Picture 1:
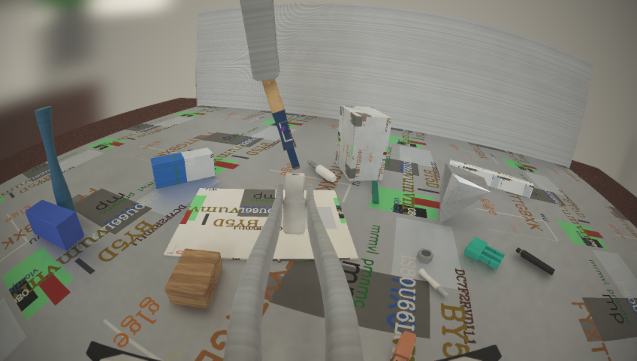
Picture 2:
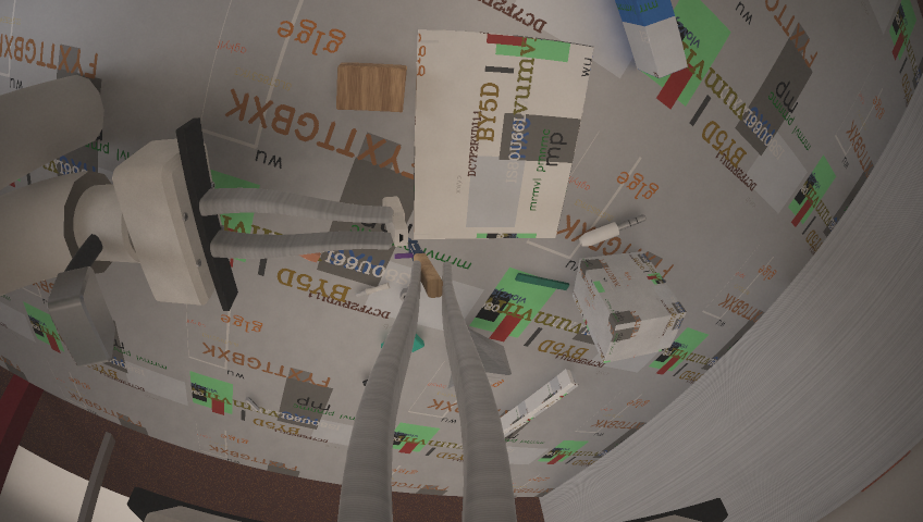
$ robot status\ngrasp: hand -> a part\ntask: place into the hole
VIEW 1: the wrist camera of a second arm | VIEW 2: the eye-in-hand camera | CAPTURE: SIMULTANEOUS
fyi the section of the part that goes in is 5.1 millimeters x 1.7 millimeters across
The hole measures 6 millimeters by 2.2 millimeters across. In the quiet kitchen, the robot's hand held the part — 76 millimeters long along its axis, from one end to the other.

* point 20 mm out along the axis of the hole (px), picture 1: (296, 142)
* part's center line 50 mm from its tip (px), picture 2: (424, 268)
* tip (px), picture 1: (296, 169)
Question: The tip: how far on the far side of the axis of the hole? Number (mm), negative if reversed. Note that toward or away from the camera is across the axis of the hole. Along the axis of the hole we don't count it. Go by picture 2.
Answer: 2.2
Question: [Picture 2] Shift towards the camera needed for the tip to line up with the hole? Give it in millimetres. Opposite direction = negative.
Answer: 2.2
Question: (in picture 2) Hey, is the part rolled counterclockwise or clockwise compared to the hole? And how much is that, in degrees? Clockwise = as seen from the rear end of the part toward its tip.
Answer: Can't tell exactly from this view: probably between 27 deg clockwise and 4 deg counterclockwise. I'd look again from closer, or from another side.
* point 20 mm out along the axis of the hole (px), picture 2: (408, 258)
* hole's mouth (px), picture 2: (401, 237)
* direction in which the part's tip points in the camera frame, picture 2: [-0.26, -0.30, 0.92]
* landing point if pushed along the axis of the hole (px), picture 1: (296, 172)
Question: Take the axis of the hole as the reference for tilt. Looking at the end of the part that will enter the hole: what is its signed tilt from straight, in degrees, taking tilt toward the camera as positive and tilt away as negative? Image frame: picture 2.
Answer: -20°
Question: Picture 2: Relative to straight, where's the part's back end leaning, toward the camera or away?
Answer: It's leaning toward the camera.
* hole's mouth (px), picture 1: (295, 174)
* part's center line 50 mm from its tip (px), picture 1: (272, 94)
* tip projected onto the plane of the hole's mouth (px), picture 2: (408, 238)
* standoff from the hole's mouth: 2.5 mm
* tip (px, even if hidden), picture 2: (409, 240)
